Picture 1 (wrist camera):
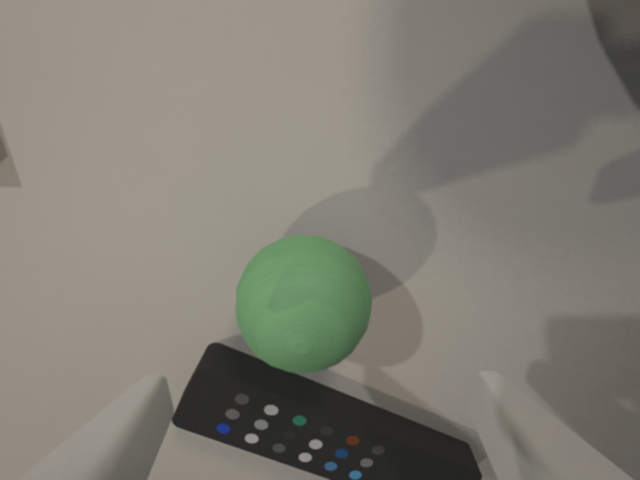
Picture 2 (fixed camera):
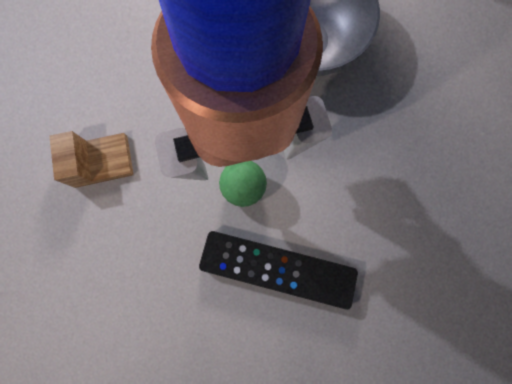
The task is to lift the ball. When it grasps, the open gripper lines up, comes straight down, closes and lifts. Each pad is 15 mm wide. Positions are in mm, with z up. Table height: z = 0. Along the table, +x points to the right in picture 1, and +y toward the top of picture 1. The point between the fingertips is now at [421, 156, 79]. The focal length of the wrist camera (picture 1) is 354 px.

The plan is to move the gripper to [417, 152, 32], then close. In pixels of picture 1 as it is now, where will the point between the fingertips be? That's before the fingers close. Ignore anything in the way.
[310, 301]

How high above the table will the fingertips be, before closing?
32 mm

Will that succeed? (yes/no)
yes
